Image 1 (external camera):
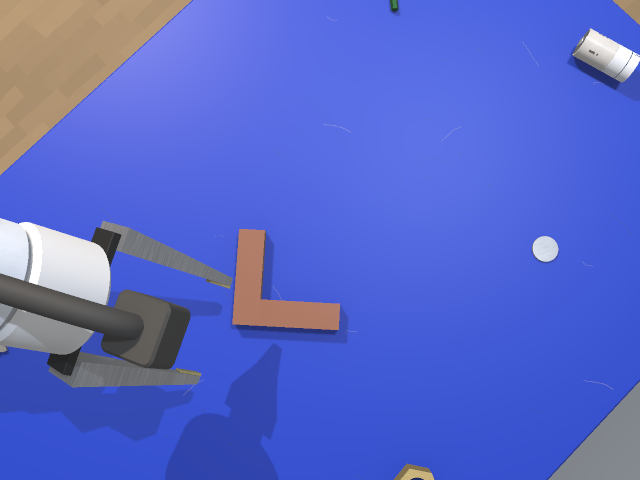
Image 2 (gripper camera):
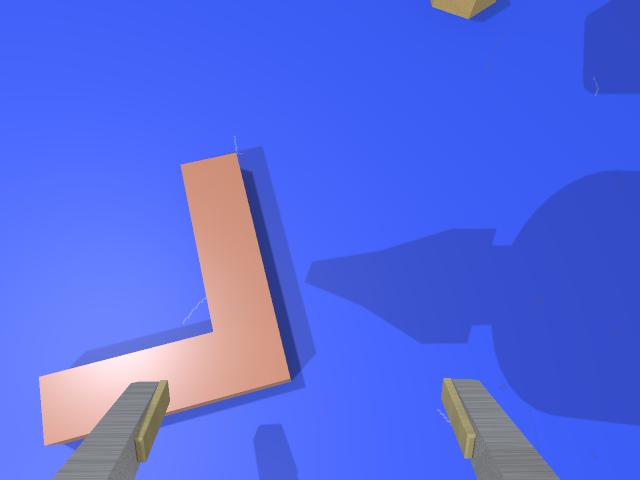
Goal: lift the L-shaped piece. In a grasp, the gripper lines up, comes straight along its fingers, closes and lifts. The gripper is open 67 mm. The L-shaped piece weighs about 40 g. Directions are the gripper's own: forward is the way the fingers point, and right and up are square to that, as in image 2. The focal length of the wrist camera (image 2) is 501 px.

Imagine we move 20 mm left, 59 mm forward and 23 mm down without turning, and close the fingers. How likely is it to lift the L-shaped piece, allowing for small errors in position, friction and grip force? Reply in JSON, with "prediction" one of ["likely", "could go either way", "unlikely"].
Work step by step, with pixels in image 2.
Open fingertips: (162, 342) and (342, 341)
Their height above the table: 1 mm
Way in: a finger hits the L-shaped piece at (144, 378).
Answer: {"prediction": "unlikely"}

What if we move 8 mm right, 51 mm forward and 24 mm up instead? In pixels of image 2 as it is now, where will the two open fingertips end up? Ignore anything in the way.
(227, 230) and (432, 230)

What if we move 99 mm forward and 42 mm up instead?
(223, 148) and (389, 149)
